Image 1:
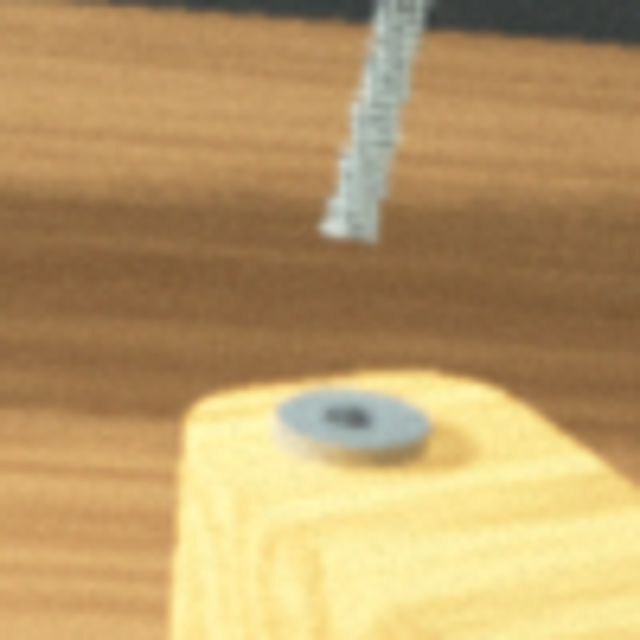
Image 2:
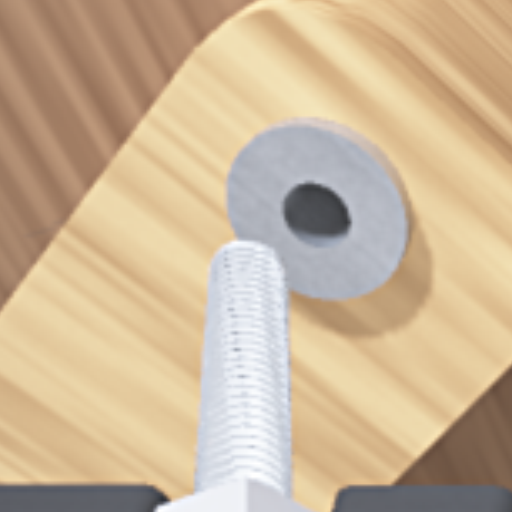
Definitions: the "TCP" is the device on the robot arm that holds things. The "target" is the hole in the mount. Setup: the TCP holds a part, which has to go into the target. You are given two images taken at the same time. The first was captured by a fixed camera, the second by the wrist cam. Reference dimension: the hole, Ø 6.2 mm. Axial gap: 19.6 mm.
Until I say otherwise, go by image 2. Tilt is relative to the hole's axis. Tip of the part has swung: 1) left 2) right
1

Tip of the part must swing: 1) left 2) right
2
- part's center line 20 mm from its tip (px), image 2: [246, 397]
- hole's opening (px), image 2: [316, 215]
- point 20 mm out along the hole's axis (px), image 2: [246, 299]

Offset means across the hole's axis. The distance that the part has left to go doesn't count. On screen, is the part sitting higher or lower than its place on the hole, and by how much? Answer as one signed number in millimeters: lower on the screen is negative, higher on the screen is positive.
+2.1 mm
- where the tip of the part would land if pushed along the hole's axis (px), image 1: [335, 411]
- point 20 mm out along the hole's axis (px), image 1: [367, 237]
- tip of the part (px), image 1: [349, 236]

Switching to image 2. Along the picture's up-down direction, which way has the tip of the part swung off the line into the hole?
Upward

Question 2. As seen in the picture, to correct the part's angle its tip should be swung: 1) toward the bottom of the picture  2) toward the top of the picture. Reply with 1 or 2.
1
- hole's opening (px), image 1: [352, 417]
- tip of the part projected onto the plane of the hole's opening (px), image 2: [318, 193]
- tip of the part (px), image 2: [249, 273]
